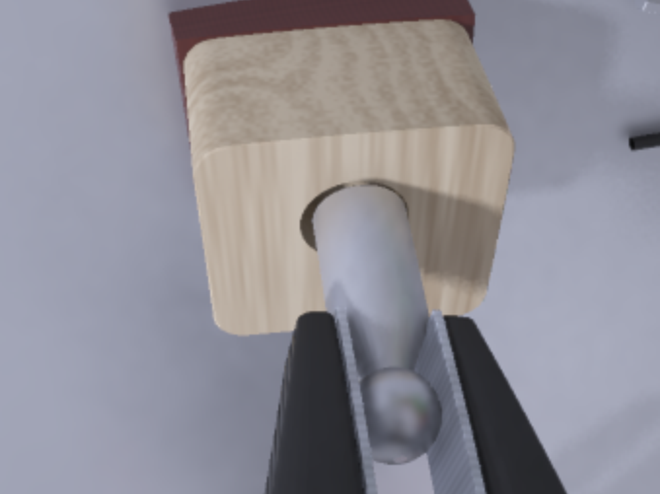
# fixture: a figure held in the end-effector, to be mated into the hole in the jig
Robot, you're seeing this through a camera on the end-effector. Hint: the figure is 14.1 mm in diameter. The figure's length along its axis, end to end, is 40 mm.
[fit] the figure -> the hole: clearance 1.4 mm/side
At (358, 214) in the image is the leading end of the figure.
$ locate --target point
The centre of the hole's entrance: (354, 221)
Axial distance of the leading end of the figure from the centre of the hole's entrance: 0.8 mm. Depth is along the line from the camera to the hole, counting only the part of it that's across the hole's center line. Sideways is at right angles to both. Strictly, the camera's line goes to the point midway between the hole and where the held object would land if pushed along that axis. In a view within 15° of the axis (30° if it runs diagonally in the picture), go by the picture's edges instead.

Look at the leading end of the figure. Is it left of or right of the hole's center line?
right
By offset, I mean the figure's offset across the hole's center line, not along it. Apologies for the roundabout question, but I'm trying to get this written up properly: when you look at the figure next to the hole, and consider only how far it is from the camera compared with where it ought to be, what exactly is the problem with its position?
It's too close to the camera
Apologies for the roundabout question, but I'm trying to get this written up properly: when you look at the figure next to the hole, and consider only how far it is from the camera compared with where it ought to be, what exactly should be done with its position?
Move it farther from the camera
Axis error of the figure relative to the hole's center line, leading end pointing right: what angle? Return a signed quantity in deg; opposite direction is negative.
1
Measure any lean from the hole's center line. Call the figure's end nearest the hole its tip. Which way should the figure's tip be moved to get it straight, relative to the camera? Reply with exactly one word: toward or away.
away
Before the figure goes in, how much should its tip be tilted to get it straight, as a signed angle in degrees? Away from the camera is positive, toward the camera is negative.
+3°
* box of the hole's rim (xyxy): [300, 181, 408, 258]
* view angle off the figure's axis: 51°
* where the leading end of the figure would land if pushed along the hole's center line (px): (357, 210)
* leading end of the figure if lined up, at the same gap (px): (355, 225)
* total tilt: 4°
